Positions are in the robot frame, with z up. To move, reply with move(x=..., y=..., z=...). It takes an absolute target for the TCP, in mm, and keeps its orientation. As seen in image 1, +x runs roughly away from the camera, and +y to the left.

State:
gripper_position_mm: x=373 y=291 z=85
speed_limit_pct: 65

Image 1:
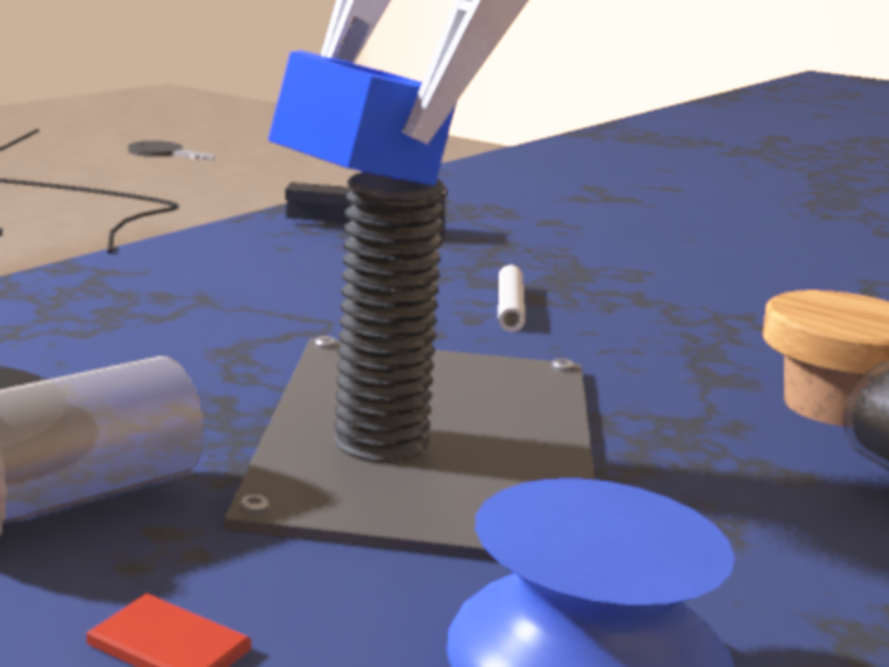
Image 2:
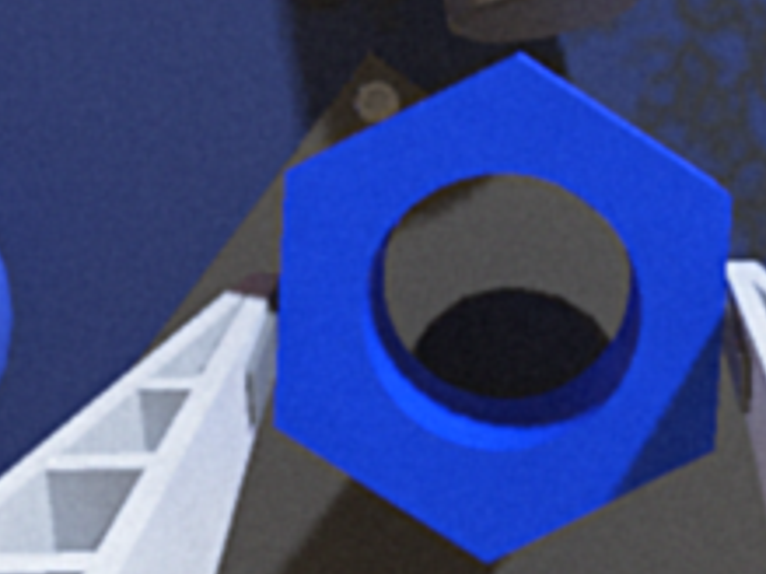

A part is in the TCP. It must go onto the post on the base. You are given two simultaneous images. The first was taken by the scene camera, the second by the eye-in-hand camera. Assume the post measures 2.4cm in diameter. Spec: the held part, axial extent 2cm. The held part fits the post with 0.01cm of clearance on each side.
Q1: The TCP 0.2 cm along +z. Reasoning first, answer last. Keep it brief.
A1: Now at x=373 y=291 z=85
Move by x=0 y=0 z=2
x: 373 + 0 = 373
y: 291 + 0 = 291
z: 85 + 2 = 87
Answer: move(x=373, y=291, z=87)
